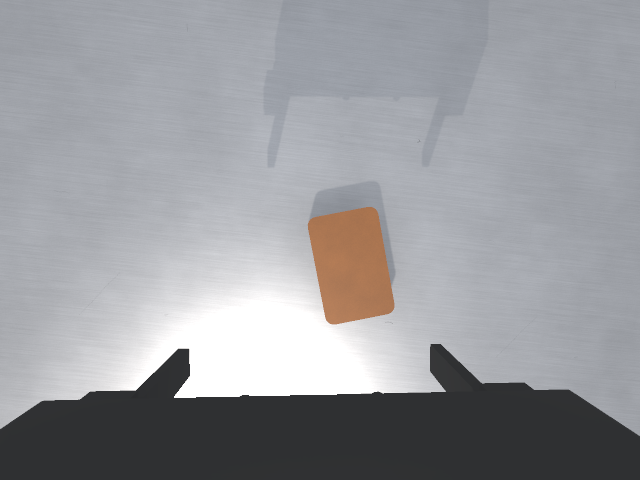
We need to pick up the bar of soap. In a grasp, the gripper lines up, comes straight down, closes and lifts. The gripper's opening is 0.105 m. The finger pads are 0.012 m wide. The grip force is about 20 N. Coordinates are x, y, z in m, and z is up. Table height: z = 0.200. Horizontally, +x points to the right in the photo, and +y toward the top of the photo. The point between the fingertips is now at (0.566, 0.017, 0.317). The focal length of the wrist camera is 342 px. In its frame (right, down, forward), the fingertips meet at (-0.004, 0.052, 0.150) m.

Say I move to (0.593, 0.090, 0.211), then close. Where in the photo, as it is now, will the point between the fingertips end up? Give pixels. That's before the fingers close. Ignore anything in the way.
(347, 203)

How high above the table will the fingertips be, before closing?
0.011 m

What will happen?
A finger catches its edge, and pushes it aside.

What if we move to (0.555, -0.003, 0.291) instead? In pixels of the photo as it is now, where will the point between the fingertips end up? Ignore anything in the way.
(289, 375)

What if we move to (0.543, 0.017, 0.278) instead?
(270, 330)
